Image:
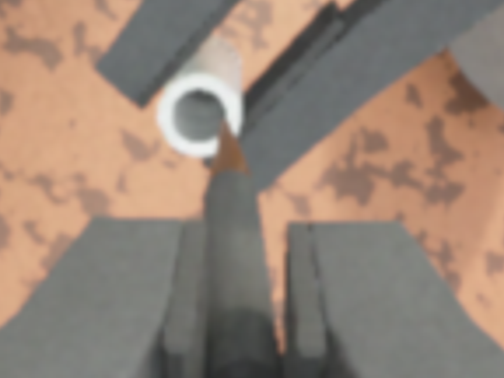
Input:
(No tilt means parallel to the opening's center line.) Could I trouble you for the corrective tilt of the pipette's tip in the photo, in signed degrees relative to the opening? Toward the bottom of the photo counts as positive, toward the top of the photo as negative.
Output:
+3°
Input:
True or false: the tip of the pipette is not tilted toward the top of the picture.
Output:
False
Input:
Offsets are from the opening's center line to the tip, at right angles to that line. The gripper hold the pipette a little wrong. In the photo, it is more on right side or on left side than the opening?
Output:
Right side
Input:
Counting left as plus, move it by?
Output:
3.7 mm
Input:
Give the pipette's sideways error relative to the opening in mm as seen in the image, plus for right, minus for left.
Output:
+3.7 mm
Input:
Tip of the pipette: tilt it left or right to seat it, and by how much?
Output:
Right by 2°
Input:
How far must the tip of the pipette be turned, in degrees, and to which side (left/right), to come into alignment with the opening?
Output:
2 degrees, right
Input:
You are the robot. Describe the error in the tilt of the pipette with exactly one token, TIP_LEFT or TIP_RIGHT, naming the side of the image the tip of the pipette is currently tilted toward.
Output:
TIP_LEFT
